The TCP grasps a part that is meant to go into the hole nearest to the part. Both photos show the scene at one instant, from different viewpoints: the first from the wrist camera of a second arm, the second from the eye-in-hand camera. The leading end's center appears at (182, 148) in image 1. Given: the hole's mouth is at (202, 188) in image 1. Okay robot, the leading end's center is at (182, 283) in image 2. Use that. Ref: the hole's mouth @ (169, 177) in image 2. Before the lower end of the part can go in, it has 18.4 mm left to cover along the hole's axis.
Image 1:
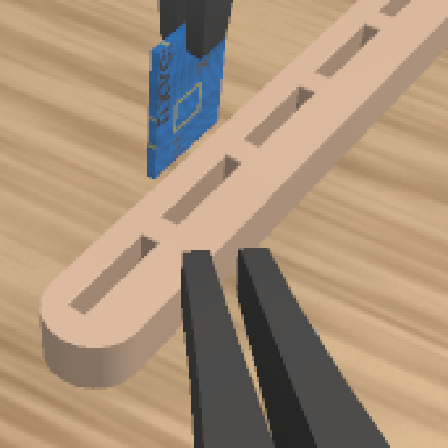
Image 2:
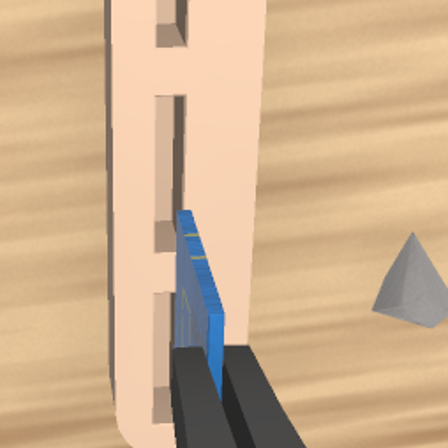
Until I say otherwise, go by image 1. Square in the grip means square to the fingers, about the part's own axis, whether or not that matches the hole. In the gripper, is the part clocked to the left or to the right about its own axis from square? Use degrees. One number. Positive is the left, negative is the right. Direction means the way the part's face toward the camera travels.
0

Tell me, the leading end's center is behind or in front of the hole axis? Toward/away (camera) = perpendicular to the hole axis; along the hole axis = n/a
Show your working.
Image 1: leading end at (182, 148), hole at (202, 188)
Image 2: leading end at (182, 283), hole at (169, 177)
Let g be the gap along the axis, d the offset away from image 1's camera, and s the offset to the right in image 1
s ≈ -5.1 mm
In image 1 it looks 8.2 mm out along the axis: 0.74 g + 0.68 d + 0.01 s = 8.2
In image 2 it looks 15.5 mm out along the axis: 0.4 g - 0.89 d - 0.23 s = 15.5
Solving: g = 18.4 mm, d = -7.8 mm
=> In front

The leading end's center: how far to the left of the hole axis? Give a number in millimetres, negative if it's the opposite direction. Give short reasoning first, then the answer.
Leading end at (182, 148), hole at (202, 188)
Gap along the axis ≈ 18.4 mm
Pushed straight in, it lands at (178, 210)
Its miss has a component of 22.0 px to the left
Scale that way ≈ 4.34 px/mm
Offset = 22.0 / 4.34 = 5.1 mm
=> 5.1
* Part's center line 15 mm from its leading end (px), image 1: (186, 92)
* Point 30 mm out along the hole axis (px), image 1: (211, 84)
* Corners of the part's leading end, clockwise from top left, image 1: (146, 176), (210, 118), (217, 122), (154, 180)
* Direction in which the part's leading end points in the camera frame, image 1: [-0.02, 0.66, 0.75]
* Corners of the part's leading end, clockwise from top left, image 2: (176, 210), (190, 209), (187, 351), (173, 352)
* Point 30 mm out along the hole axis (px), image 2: (195, 261)
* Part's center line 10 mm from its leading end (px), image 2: (190, 315)
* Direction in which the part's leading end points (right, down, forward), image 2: [-0.08, -0.55, 0.83]
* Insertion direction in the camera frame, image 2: [-0.08, -0.55, 0.83]
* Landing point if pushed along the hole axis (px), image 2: (167, 232)

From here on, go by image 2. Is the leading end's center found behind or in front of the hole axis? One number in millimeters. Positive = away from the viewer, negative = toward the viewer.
9.0
